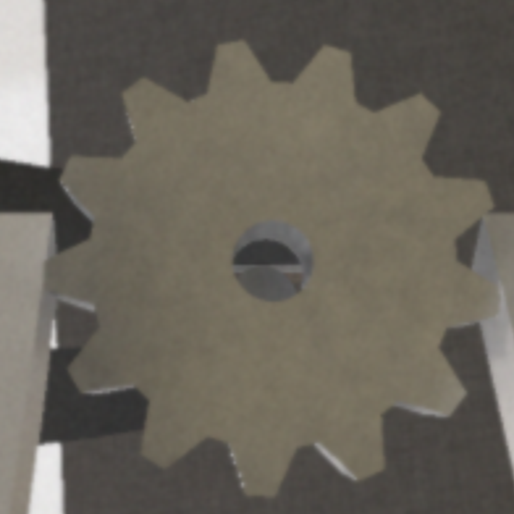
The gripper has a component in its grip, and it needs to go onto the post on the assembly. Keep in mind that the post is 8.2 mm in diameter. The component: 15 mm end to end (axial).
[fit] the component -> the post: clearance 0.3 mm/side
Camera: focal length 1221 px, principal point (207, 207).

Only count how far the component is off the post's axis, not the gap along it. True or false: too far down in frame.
False

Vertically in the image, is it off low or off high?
High

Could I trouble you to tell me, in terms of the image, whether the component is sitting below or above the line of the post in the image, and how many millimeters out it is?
Above, 2.5 mm

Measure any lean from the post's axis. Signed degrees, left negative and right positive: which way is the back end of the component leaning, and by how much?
-3°

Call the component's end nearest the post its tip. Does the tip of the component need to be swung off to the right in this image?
No.
